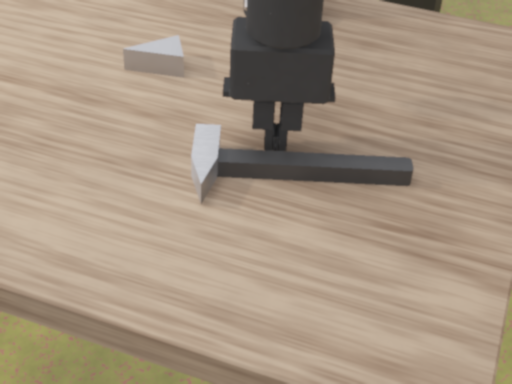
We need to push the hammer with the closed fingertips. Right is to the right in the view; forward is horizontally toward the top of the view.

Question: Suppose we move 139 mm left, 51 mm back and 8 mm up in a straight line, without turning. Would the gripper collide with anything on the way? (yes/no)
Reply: yes
